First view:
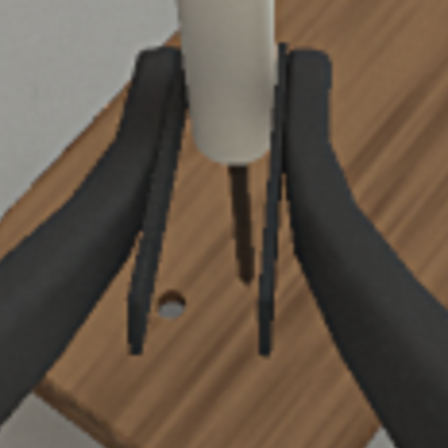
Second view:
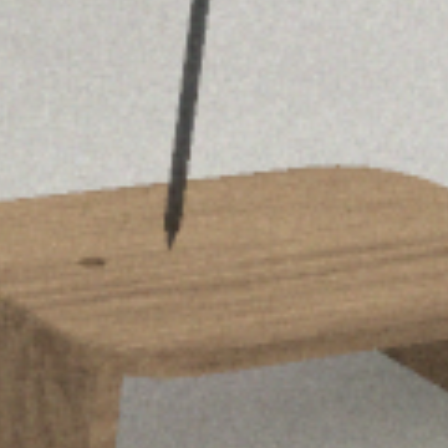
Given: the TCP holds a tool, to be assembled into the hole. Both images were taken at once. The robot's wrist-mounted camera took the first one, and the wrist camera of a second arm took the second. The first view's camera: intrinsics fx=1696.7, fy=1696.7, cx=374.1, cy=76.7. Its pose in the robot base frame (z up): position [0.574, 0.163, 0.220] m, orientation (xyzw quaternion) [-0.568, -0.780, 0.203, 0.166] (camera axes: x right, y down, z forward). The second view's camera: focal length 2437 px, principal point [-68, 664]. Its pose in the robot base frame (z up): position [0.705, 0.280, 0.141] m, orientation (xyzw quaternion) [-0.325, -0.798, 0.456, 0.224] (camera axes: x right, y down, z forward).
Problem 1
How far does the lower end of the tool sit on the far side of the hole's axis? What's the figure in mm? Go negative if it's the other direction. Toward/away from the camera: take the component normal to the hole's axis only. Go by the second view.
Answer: -2

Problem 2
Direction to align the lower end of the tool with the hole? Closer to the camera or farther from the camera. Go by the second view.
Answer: Farther

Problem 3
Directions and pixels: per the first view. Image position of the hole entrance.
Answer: [170, 304]

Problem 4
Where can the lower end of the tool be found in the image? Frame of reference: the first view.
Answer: [247, 286]

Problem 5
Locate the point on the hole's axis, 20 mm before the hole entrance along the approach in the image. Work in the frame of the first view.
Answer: [154, 221]

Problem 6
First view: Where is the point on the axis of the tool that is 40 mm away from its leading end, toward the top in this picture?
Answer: [230, 75]

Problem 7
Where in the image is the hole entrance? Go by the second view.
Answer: [91, 261]

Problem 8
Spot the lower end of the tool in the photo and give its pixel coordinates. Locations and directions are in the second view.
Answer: [169, 249]

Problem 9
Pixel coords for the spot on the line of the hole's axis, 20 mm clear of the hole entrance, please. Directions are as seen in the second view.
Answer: [109, 73]

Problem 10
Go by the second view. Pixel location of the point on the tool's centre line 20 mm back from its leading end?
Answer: [193, 55]

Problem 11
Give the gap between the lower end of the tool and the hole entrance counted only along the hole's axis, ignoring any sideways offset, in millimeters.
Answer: 3 mm

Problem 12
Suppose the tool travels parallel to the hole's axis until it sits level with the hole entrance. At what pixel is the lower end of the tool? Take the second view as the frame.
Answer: [166, 274]

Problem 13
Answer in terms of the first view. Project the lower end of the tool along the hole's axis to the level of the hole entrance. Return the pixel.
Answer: [248, 296]

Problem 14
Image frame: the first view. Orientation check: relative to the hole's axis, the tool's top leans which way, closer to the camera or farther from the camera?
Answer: Farther
